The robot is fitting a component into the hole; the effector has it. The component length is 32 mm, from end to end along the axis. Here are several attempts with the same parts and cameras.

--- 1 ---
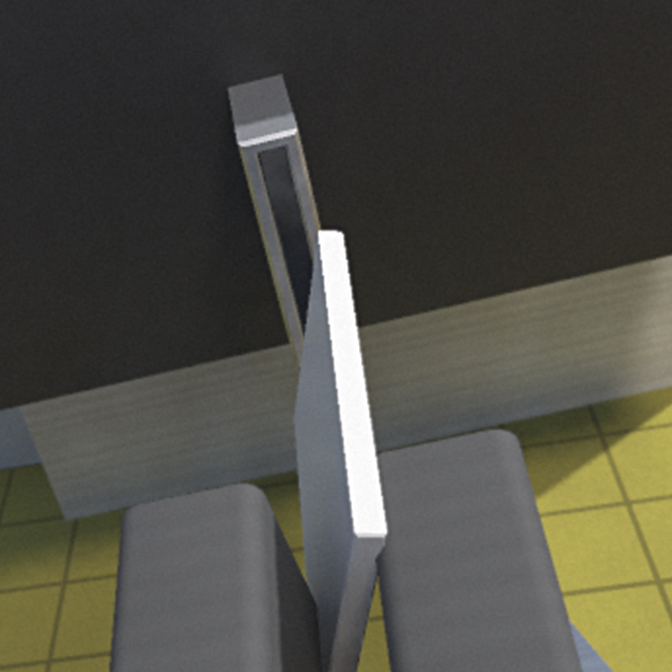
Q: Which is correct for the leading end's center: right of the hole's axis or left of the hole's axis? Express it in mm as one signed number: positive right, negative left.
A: 0.2

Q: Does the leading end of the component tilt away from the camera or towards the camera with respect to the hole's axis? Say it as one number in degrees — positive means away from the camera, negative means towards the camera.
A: -7

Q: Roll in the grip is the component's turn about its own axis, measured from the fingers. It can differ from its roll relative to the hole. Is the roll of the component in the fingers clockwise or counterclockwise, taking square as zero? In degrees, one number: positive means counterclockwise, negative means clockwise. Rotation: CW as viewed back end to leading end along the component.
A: -21
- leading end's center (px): [316, 329]
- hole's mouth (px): [297, 257]
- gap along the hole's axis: 8.7 mm

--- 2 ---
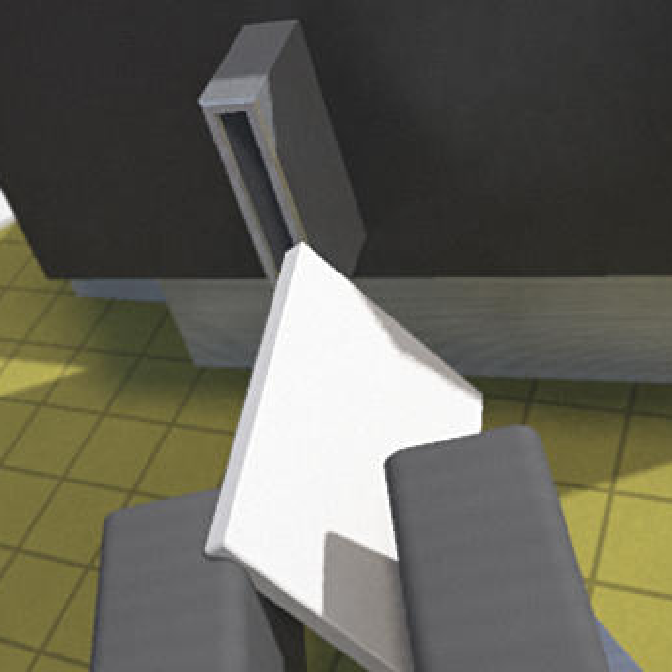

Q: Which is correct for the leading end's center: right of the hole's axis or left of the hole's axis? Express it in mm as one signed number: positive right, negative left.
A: 13.8

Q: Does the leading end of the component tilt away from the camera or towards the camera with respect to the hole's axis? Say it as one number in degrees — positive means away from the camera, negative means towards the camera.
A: 3

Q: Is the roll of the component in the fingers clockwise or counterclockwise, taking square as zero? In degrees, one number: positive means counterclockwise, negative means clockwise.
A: 30
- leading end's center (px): [386, 323]
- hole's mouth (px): [269, 219]
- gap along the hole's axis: 4.9 mm

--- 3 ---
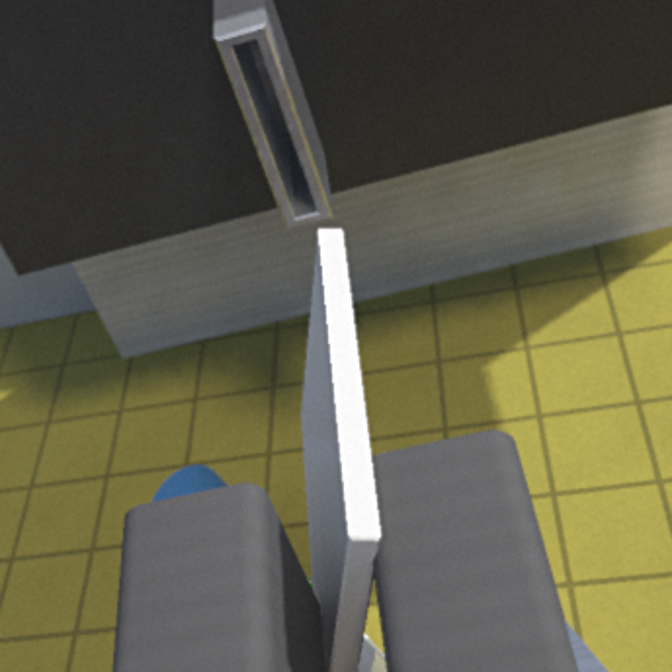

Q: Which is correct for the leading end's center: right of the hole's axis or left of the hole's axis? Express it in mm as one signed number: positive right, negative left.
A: 2.5

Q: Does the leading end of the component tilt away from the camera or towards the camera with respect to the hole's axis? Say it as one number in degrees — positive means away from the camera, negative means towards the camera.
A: -1

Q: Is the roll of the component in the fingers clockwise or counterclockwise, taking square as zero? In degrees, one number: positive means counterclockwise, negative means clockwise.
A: -19
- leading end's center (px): [320, 326]
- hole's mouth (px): [277, 134]
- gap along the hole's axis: 28.3 mm

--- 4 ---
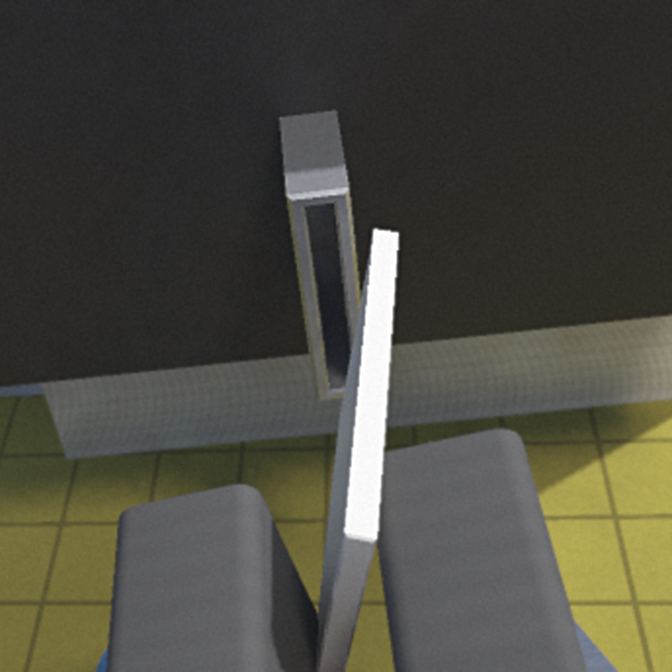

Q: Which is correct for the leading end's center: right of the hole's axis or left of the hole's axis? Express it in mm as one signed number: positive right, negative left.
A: 3.1

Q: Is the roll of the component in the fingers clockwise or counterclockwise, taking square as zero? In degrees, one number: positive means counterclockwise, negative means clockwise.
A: -22
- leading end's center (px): [367, 327]
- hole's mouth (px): [331, 304]
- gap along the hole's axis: 6.2 mm

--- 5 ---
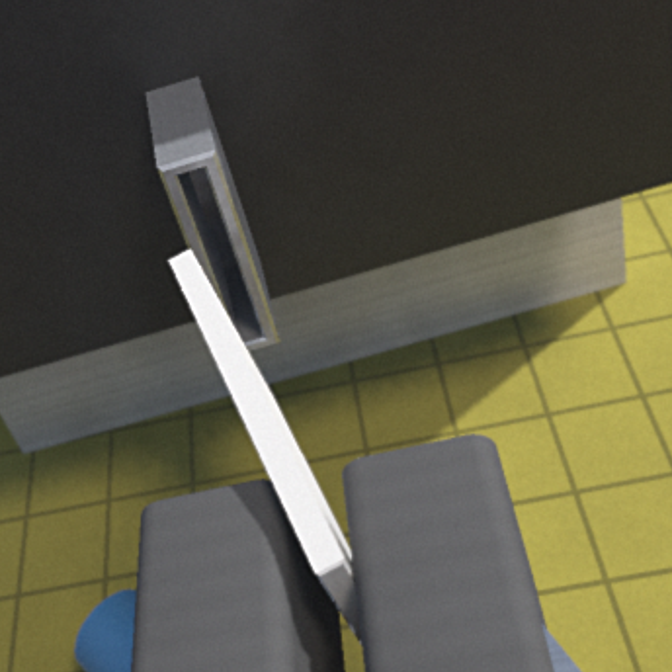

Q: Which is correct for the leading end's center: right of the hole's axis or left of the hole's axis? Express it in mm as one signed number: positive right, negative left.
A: -1.3

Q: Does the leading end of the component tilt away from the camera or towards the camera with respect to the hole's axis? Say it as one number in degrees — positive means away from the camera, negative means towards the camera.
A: -4

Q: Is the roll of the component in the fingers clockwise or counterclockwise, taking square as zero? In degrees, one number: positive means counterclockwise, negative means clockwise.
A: 1
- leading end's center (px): [224, 332]
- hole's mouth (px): [223, 263]
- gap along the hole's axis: 12.0 mm

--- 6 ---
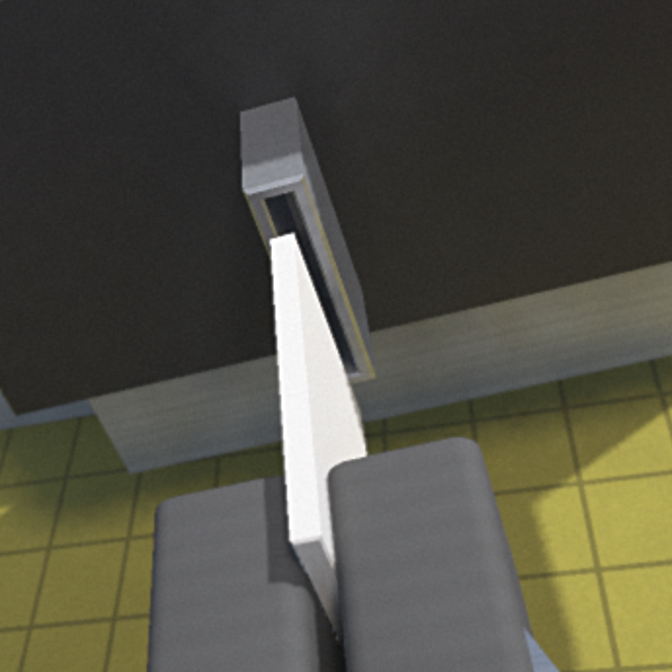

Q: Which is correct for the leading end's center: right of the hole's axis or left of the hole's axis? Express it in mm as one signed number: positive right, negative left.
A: 0.0

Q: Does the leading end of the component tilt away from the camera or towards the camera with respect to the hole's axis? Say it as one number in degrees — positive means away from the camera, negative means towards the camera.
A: 0

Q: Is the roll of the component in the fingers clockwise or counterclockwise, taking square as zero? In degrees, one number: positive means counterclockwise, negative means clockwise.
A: 0
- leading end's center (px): [317, 329]
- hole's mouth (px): [313, 292]
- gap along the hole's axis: 5.2 mm

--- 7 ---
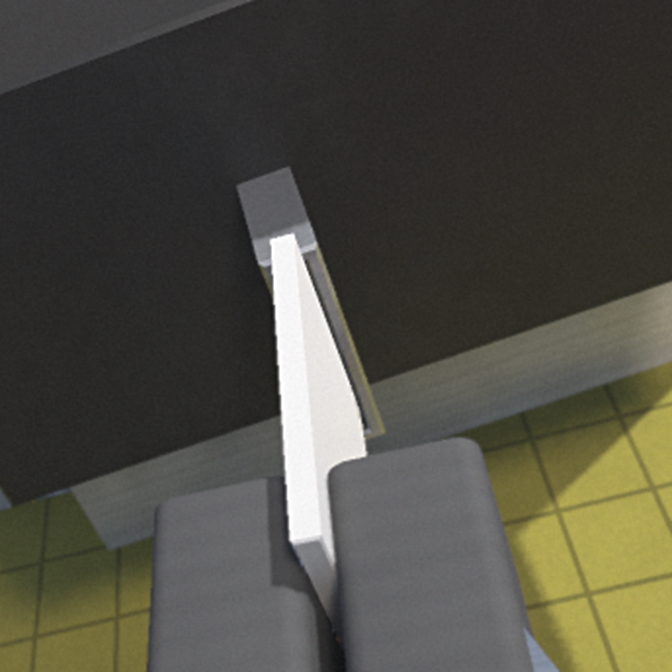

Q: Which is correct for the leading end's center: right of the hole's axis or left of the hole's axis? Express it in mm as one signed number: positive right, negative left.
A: 0.0

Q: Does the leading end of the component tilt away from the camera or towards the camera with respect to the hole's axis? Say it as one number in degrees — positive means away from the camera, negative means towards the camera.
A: 0

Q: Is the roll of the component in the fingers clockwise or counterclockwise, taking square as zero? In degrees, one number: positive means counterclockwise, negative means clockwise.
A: 0
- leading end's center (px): [317, 329]
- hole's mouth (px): [327, 355]
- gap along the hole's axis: 3.6 mm

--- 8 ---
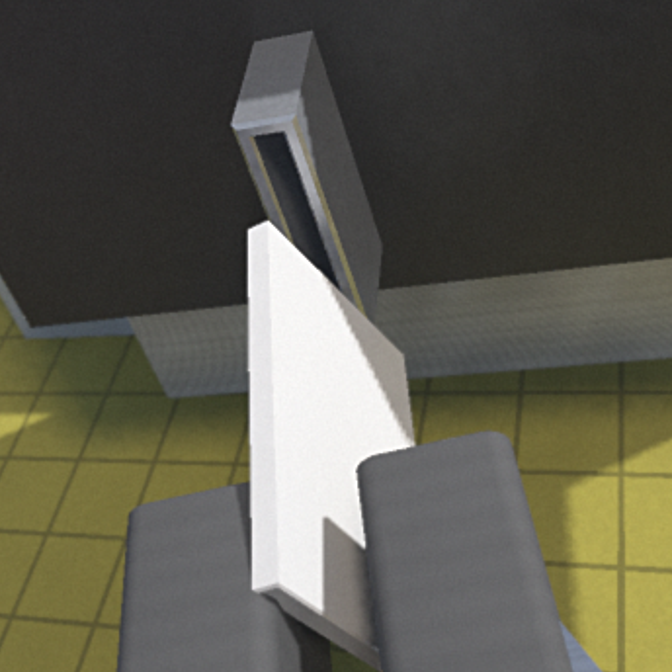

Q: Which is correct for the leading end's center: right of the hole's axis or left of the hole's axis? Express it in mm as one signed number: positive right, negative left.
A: 2.9

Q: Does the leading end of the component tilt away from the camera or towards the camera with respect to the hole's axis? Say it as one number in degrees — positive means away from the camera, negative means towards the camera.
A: -7

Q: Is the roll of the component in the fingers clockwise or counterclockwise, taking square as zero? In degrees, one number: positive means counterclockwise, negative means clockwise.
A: 17
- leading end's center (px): [330, 294]
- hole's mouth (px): [306, 240]
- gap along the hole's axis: 3.1 mm
